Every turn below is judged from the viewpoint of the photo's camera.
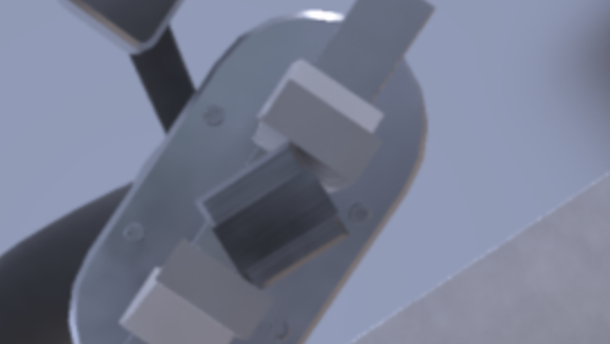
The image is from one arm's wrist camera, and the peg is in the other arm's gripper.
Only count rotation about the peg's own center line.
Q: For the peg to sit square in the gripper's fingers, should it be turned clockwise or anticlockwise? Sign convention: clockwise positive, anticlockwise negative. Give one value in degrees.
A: -24
